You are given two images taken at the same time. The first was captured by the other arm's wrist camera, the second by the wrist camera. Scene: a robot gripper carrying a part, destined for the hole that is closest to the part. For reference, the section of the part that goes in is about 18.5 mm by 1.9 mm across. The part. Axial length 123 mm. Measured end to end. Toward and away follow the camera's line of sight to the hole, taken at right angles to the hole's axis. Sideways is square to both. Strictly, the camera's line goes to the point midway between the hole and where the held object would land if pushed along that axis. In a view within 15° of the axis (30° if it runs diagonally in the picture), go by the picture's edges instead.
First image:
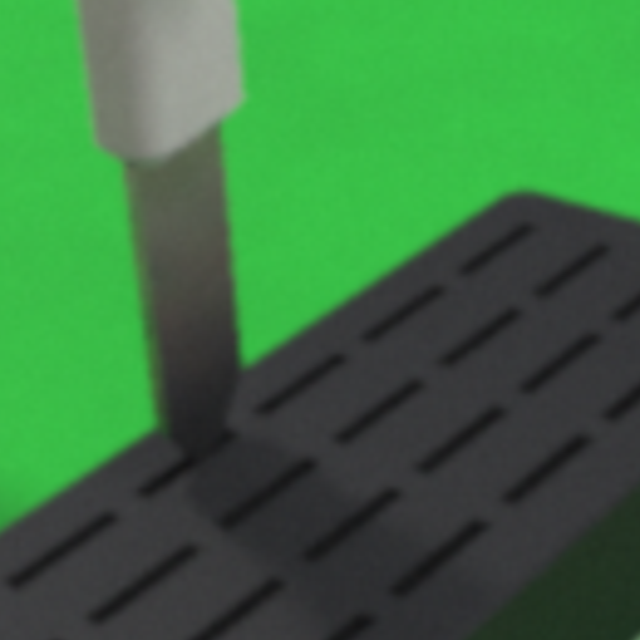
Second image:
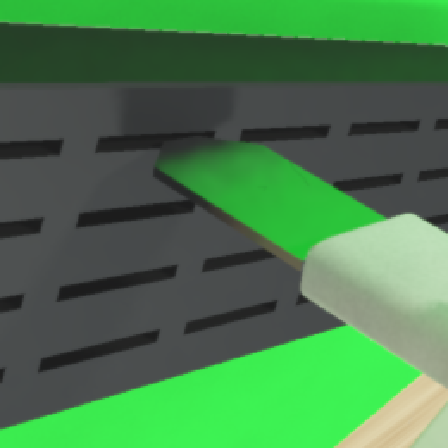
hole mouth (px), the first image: (188, 462)
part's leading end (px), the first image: (206, 450)
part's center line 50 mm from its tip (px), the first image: (164, 73)
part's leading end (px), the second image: (179, 141)
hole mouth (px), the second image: (159, 141)
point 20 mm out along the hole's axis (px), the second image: (237, 190)
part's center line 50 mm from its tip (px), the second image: (387, 268)
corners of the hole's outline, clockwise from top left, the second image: (99, 137), (216, 130), (212, 145), (94, 153)
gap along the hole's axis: 0.1 mm
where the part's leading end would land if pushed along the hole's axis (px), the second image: (179, 140)
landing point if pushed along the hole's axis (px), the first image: (206, 451)
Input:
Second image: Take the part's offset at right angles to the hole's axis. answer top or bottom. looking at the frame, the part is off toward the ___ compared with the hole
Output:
top
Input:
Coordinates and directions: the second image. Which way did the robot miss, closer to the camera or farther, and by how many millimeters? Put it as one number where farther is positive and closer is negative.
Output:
+3.0 mm
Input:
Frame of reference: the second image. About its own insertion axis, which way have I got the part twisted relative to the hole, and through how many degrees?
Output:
Counterclockwise, through 8 degrees.
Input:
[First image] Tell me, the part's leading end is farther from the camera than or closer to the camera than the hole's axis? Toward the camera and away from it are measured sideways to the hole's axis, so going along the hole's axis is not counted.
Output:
farther
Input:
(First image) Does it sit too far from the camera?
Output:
Yes.
